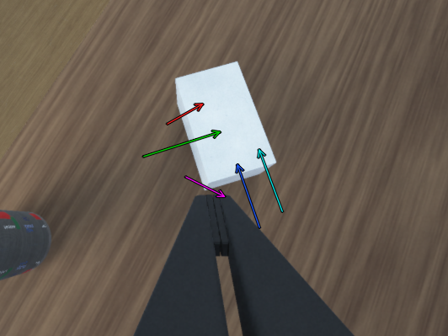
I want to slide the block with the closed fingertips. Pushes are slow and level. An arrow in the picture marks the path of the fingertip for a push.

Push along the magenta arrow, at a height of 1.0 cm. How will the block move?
It slides, and turns counterclockwise by about 15° (seen from above).

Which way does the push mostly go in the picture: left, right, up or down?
right

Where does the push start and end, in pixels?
From (185, 176) to (224, 196)
